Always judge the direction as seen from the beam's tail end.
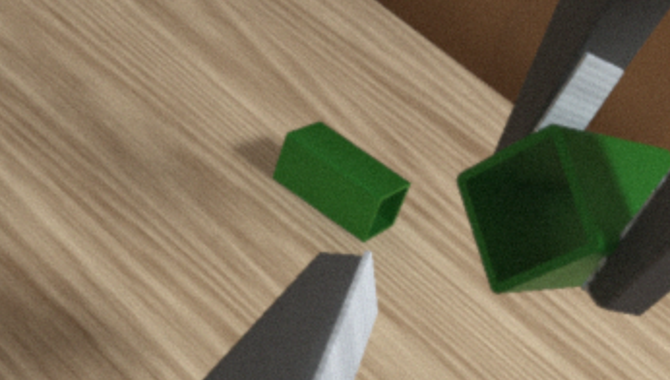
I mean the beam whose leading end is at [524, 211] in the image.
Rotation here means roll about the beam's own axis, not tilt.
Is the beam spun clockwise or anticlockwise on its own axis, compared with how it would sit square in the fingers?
anticlockwise
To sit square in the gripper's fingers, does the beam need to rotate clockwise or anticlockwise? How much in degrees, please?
clockwise, 27.7°
